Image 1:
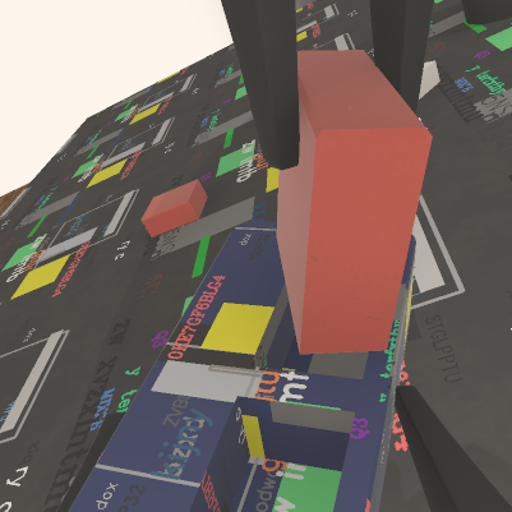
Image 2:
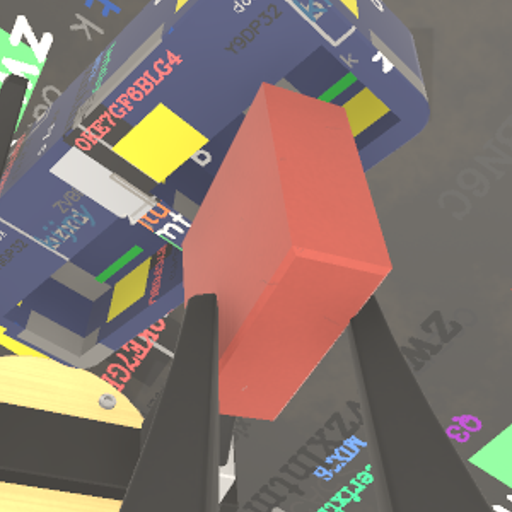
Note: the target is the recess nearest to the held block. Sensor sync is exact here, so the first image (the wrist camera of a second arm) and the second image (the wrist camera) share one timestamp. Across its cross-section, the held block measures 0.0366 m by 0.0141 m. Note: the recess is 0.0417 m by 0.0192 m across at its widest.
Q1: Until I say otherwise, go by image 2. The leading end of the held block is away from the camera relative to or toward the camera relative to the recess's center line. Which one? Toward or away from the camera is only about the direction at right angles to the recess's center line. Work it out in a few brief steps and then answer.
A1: Image 2: leading end at (257, 177), recess at (269, 157)
Image 1: leading end at (324, 290), recess at (329, 296)
Let g be the gap along the axis, d the offset away from image 2's camera, and s the offset to the right in image 2
s ≈ -2.0 mm
In image 2 it looks 3.4 mm out along the axis: 0.61 g + 0.79 d + 0.01 s = 3.4
In image 1 it looks 1.1 mm out along the axis: 0.79 g - 0.53 d + 0.3 s = 1.1
Solving: g = 3.3 mm, d = 1.8 mm
Answer: away
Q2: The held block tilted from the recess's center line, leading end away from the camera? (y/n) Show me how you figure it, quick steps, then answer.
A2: If it were straight, the held block would be seen about 39° from end-on
It's seen about 42° from end-on
Its back end leans 42 - 39 = 3° away from the camera, so its leading end points toward the camera
Answer: no
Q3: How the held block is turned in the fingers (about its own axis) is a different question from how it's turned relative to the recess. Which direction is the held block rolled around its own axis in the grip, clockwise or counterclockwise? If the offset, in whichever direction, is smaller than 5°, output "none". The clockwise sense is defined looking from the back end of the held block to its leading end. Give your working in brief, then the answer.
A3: Across its leading end, its midline runs from (222, 168) to (290, 185)
Square in the fingers, that would run from (220, 181) to (294, 172)
So it's rolled about 28° clockwise
Answer: clockwise
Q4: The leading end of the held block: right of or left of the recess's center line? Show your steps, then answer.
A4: Leading end at (257, 177), recess at (269, 157)
Gap along the axis ≈ 3.3 mm
Pushed straight in, it lands at (258, 164)
Its miss has a component of 11.6 px left
Scale that way ≈ 5.84 px/mm
Offset = 11.6 / 5.84 = 2.0 mm
Answer: left
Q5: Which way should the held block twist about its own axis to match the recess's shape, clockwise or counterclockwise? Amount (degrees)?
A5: clockwise, 21°
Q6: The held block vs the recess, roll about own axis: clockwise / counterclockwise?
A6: counterclockwise
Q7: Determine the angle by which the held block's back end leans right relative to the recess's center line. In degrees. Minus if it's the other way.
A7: 7
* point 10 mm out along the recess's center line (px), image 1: (327, 251)
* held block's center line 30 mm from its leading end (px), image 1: (342, 123)
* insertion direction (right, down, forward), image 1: [0.13, 0.71, 0.69]
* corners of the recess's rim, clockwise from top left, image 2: (148, 192), (321, 44), (401, 120), (228, 247)
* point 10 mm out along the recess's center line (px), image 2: (268, 195)
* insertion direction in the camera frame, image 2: [0.00, -0.69, 0.72]
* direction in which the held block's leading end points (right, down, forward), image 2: [-0.13, -0.71, 0.69]
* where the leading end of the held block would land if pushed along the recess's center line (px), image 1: (325, 304)
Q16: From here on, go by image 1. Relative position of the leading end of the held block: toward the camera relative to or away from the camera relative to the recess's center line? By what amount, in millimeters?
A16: toward, 2.5 mm
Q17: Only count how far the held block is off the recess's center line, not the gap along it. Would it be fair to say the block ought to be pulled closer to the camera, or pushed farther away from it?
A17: pushed
